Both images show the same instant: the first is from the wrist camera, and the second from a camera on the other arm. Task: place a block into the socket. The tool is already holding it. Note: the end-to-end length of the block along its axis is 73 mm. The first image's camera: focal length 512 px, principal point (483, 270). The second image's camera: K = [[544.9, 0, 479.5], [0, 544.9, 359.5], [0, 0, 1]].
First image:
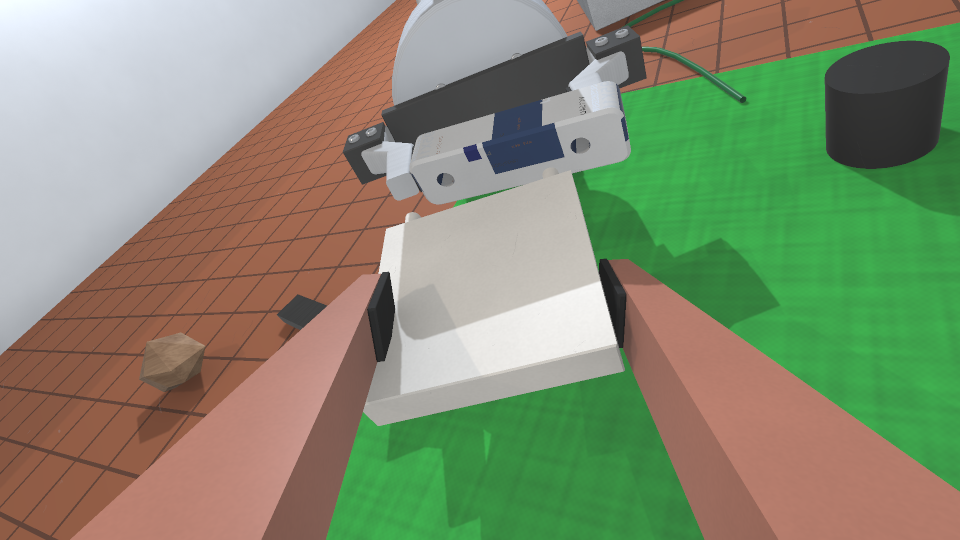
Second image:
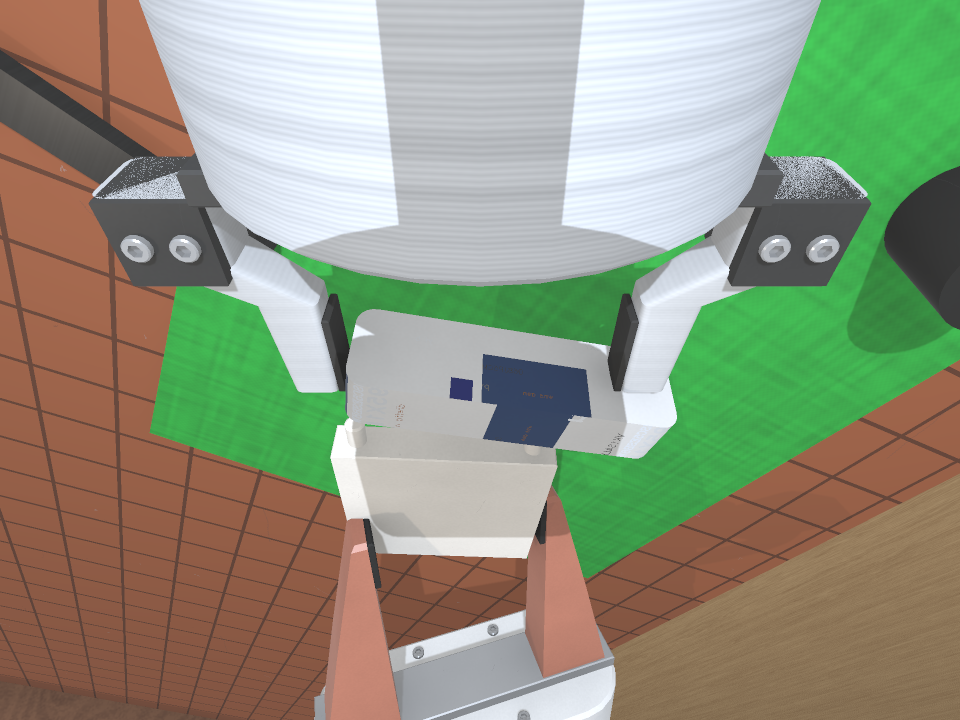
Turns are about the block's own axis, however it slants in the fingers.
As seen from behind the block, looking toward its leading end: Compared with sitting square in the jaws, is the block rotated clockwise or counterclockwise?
counterclockwise

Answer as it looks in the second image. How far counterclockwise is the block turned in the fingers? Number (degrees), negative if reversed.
-17

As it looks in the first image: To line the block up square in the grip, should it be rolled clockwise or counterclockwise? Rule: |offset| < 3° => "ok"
clockwise
